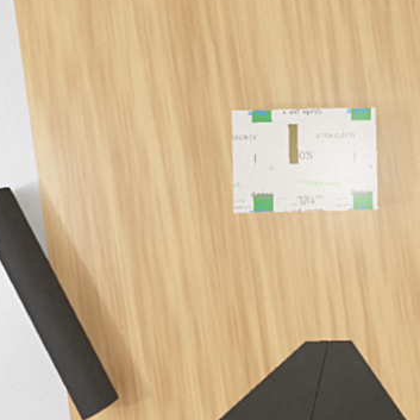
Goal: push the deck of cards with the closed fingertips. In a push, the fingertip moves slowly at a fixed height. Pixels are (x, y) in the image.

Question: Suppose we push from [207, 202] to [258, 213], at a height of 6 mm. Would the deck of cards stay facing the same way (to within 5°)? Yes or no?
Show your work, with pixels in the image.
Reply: In the image, it goes mostly right.
The center of mass is at [306, 160].
The push's line passes below the center of mass.
Pushing right, below the center of mass, turns it counterclockwise.
Answer: No
